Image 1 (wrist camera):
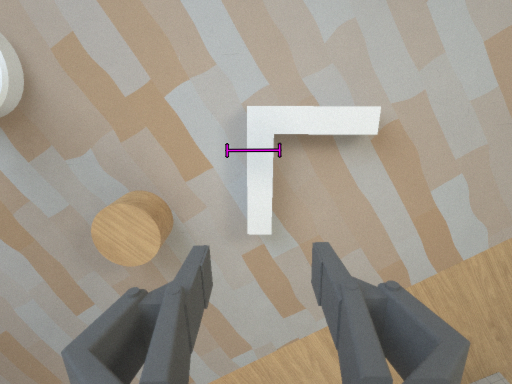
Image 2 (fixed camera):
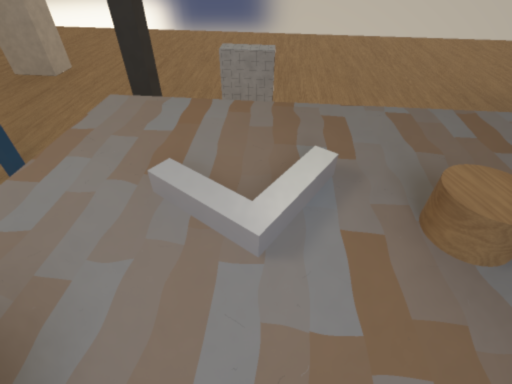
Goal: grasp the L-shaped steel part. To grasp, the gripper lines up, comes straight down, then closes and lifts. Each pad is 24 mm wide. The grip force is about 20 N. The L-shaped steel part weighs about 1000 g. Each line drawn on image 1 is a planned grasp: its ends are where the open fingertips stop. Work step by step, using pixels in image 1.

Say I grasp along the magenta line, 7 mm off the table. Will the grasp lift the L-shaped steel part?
Open fingertips: (227, 150) and (279, 150)
Way in: clear.
The fingers overlap it by 16 mm from their tips.
Width at the pads: 24 mm
Once gripped, the pads press on it head-on.
Weight: about 1000 g
Center of mass: (286, 150), 26 mm horizontally from the middle of where it's gripped
The pads can hold that.
Answer: Yes
